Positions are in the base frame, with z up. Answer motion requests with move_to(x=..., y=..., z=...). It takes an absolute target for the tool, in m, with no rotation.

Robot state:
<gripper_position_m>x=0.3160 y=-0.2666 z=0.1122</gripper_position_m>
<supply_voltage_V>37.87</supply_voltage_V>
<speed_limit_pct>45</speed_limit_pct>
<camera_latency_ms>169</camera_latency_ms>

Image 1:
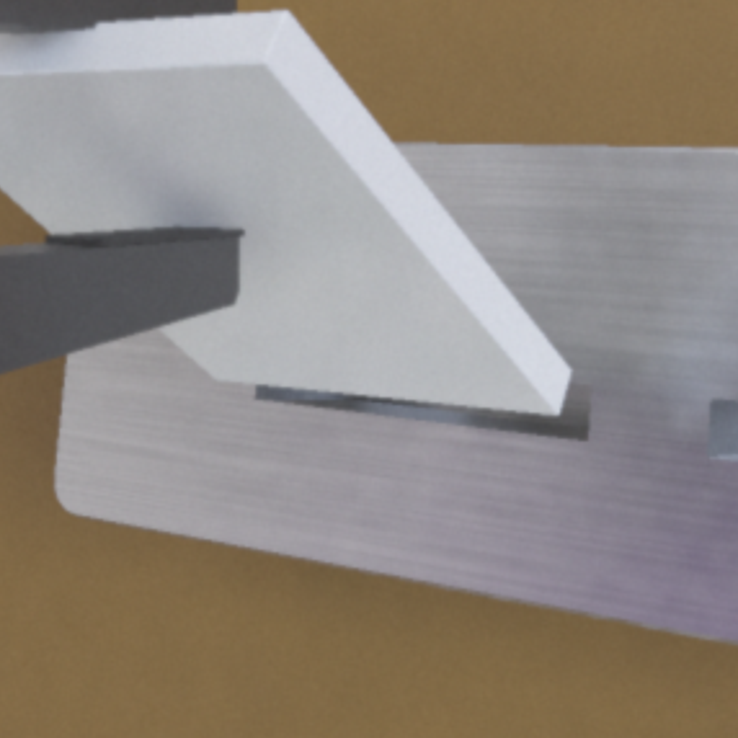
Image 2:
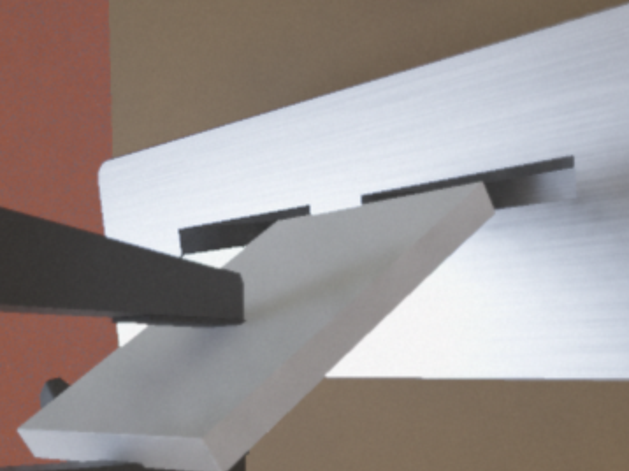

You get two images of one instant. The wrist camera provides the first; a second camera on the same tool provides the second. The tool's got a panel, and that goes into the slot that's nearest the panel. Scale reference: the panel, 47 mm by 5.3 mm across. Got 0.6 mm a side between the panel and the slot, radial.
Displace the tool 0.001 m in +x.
move_to(x=0.3170, y=-0.2666, z=0.1122)
